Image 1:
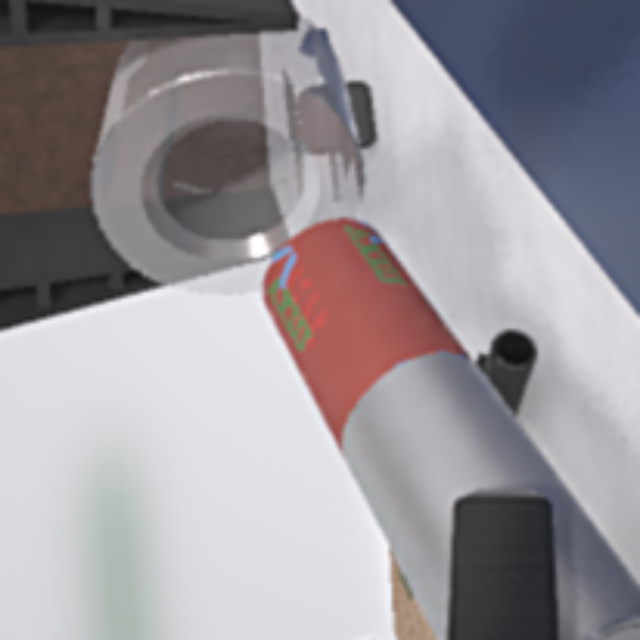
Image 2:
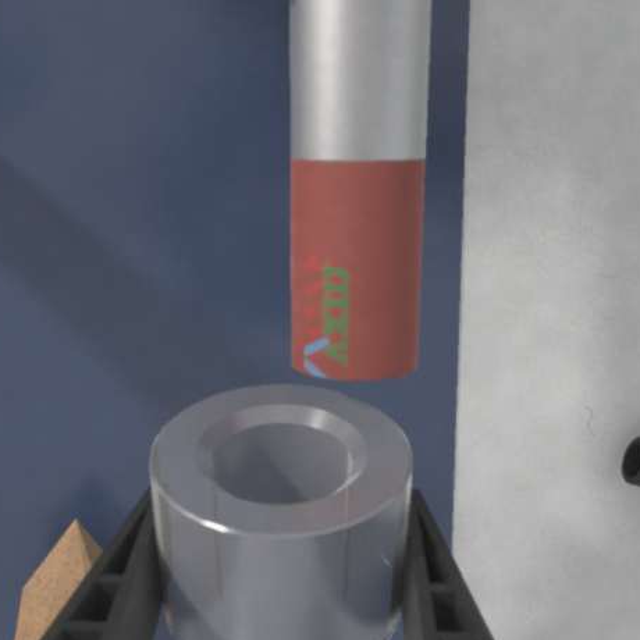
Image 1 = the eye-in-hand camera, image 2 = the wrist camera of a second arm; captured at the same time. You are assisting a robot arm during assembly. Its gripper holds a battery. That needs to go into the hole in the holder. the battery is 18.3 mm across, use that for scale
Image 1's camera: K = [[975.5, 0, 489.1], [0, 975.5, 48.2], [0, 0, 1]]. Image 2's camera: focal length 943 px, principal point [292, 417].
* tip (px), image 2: [354, 366]
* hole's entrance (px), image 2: [281, 450]

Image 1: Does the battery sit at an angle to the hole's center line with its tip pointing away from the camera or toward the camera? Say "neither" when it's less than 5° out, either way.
neither
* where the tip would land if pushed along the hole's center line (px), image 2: [352, 403]
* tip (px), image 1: [325, 273]
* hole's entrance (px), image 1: [232, 189]
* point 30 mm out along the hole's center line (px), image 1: [233, 338]
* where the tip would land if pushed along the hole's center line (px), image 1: [321, 245]
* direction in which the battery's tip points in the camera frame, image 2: [0.00, 0.95, 0.30]
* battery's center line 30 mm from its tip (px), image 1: [418, 422]

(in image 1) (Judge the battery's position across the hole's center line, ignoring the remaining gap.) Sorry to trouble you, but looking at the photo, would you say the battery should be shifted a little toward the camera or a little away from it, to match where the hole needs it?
toward
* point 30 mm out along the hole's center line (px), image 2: [278, 248]
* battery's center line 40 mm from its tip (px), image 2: [359, 74]
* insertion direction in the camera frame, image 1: [-0.23, -0.42, 0.88]

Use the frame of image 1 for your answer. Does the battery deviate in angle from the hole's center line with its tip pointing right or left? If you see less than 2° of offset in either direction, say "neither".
left

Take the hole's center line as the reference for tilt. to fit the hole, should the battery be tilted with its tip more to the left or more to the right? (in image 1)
right

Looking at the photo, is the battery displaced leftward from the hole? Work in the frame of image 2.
No

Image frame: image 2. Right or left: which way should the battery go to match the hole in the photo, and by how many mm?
Left, 10.2 mm
